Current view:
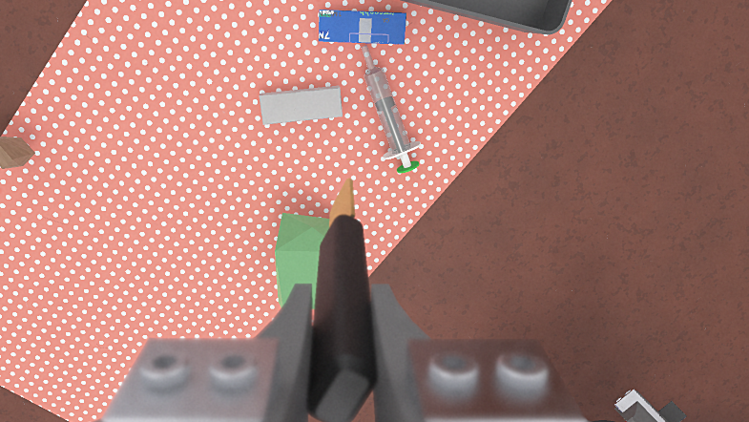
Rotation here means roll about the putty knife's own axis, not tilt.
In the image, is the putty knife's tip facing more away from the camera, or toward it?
away

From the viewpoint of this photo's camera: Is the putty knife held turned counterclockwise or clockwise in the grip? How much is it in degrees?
28 degrees clockwise
